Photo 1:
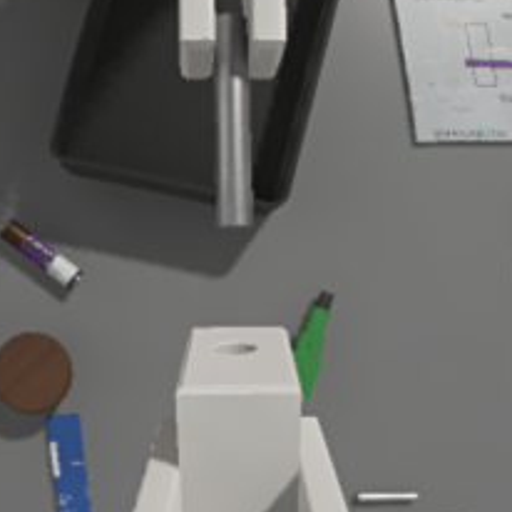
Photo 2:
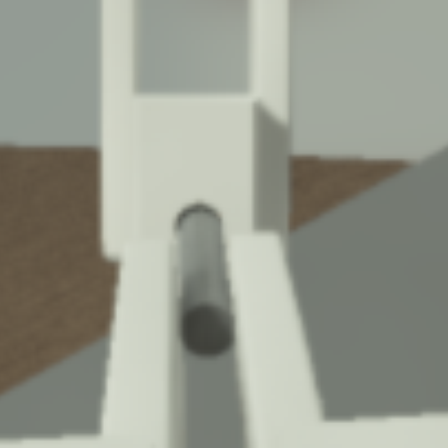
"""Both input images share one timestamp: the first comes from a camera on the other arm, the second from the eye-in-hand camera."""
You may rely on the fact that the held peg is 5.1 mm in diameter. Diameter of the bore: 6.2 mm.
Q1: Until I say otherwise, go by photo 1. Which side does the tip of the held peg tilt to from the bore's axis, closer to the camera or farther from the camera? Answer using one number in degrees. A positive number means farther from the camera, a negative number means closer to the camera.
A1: -12.7

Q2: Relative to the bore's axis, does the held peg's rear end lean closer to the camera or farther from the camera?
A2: Farther
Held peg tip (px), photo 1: [234, 226]
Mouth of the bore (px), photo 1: [235, 347]
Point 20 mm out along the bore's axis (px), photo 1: [233, 215]
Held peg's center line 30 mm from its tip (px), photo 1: [230, 30]
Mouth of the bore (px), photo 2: [199, 228]
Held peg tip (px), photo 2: [200, 233]
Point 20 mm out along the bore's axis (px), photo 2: [201, 237]
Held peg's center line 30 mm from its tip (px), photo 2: [207, 324]
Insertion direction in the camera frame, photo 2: [-0.01, -0.14, 0.99]
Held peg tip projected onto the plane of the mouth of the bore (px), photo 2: [199, 225]
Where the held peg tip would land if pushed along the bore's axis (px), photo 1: [236, 348]
